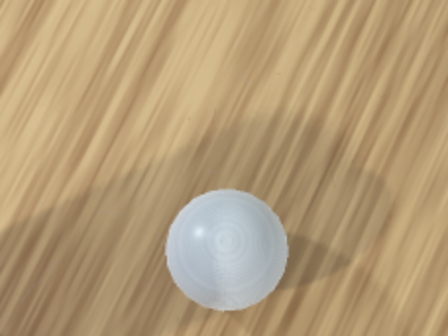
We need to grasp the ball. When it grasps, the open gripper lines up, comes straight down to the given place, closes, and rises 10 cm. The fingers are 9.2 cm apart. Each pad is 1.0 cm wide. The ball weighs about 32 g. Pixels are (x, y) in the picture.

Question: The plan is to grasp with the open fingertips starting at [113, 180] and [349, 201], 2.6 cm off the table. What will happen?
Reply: A finger catches its edge, and pushes it aside.
